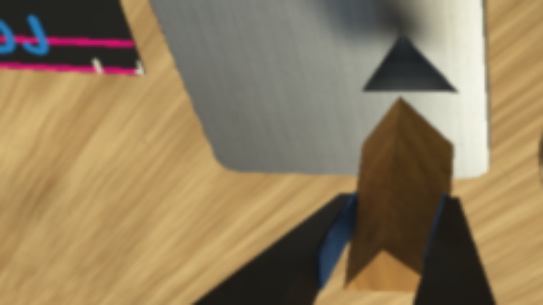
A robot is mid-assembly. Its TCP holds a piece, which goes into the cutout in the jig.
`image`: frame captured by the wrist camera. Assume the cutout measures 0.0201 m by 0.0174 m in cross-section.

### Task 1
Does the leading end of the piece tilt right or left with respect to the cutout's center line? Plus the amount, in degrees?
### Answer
0 degrees
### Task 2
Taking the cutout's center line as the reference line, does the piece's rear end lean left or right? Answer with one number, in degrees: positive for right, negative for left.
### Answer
0
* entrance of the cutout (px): [407, 73]
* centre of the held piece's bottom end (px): [405, 129]
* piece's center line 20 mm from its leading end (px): [395, 222]
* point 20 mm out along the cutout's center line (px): [397, 157]
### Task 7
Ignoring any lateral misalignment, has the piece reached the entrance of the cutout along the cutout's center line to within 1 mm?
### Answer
no
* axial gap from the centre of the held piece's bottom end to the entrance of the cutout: 13 mm
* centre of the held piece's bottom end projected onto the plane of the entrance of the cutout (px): [411, 75]
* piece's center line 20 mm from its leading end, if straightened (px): [395, 220]
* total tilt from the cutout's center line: 2 degrees
